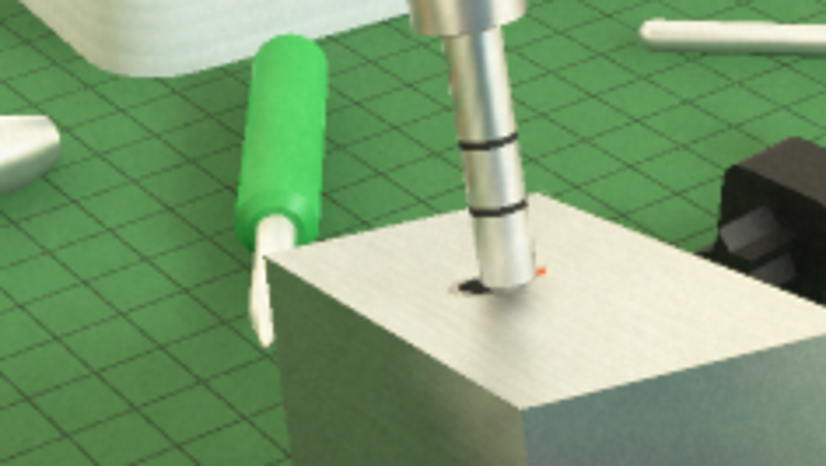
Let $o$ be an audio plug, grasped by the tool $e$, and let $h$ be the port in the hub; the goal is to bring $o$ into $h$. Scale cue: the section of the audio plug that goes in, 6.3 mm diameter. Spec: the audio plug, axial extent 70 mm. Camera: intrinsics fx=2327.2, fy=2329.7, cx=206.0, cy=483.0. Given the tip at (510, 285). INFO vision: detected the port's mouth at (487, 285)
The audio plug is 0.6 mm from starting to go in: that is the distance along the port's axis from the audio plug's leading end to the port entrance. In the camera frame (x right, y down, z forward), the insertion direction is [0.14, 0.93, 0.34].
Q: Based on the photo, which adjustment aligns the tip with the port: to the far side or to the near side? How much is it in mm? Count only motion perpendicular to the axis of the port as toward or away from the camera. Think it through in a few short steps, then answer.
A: Tip at (510, 285), port at (487, 285)
Gap along the axis ≈ 0.6 mm
Pushed straight in, it lands at (510, 290)
Its miss has a component of 7.5 px to the near side
Scale that way ≈ 2.5 px/mm
Offset = 7.5 / 2.5 = 3.0 mm
Answer: Far side, 3.0 mm
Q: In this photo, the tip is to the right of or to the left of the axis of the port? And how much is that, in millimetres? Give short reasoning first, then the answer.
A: Tip at (510, 285), port at (487, 285)
Gap along the axis ≈ 0.6 mm
Pushed straight in, it lands at (510, 290)
Its miss has a component of 22.4 px right
Scale that way ≈ 9.06 px/mm
Offset = 22.4 / 9.06 = 2.5 mm
Answer: Right, 2.5 mm
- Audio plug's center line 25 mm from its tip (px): (476, 65)
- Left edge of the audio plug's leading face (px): (490, 288)
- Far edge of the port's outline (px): (487, 277)
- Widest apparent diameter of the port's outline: 59 px
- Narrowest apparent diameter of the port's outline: 16 px
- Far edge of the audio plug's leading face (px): (509, 279)
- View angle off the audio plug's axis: 71°
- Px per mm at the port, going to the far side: 2.5
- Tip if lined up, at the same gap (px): (487, 280)
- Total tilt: 4°
